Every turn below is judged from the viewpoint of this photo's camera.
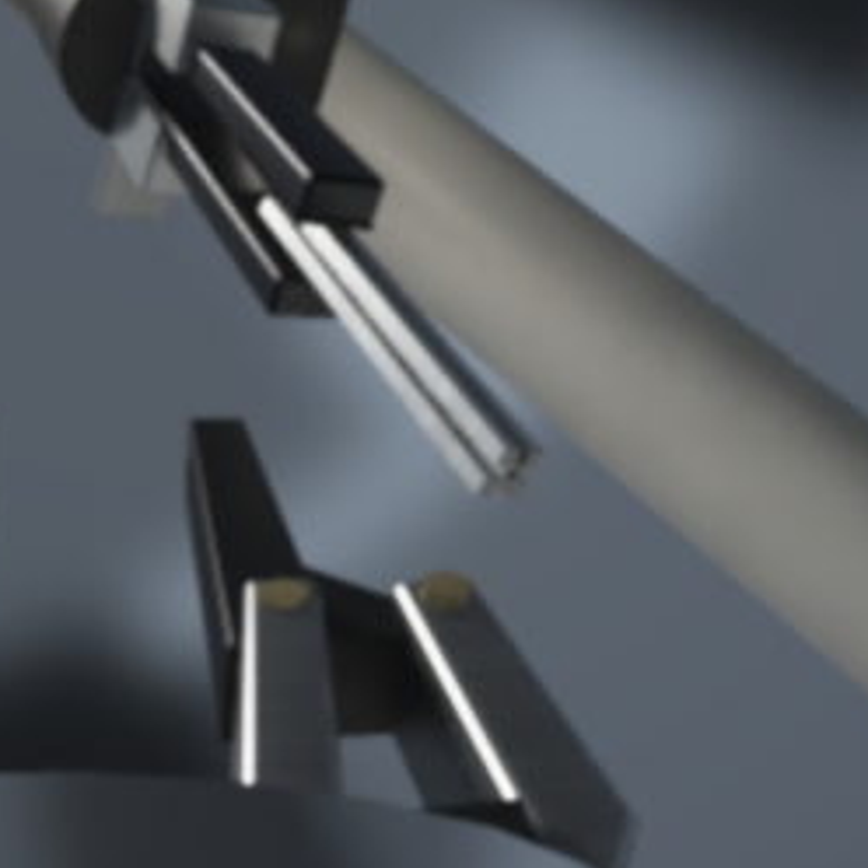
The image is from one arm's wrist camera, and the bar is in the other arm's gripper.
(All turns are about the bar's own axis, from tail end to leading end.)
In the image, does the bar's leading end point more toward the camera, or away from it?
Toward
